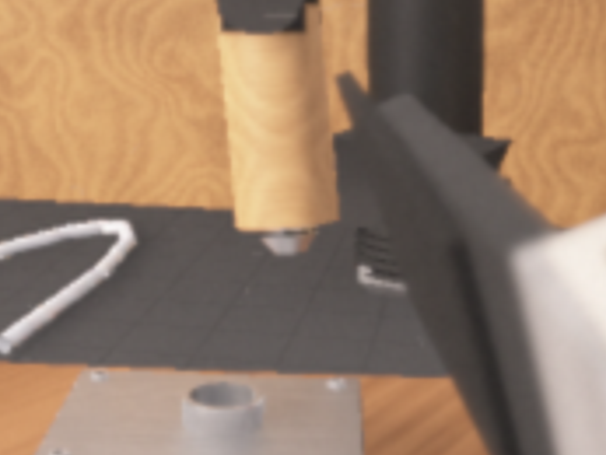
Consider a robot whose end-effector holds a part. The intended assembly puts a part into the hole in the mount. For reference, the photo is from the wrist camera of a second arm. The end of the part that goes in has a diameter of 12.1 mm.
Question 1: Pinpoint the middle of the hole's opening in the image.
(222, 394)
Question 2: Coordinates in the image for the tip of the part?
(290, 251)
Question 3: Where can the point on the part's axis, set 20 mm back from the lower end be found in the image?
(281, 152)
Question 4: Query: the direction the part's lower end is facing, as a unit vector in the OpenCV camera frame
[0.10, 0.99, 0.11]
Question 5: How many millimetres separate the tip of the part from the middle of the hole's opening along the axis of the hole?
29.9 mm
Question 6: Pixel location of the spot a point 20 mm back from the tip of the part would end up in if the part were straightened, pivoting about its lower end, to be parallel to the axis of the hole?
(290, 153)
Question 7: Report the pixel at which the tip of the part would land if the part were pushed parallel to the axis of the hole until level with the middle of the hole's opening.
(287, 389)
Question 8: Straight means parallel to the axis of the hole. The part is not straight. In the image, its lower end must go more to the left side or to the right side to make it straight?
left
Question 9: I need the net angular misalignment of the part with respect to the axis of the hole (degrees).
10
